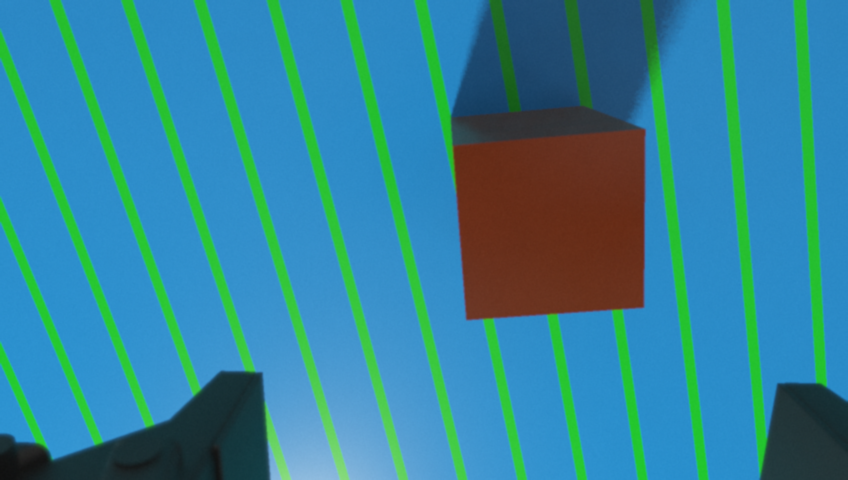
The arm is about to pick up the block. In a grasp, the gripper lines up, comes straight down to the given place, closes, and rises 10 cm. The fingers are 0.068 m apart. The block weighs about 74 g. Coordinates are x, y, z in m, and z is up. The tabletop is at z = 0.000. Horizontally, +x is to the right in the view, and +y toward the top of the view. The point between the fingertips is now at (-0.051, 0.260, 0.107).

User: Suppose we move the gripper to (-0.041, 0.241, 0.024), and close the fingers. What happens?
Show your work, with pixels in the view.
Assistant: Open fingertips: (392, 323) and (642, 327)
Their height above the table: 0.024 m
Way in: clear.
Between the pads: nothing. They close 0.005 m to the side of it.
Answer: The fingers miss it, and close on air.

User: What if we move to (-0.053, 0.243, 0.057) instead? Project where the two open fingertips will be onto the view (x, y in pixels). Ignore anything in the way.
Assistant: (323, 376) and (629, 382)

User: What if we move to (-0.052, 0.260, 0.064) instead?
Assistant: (318, 318) and (652, 324)
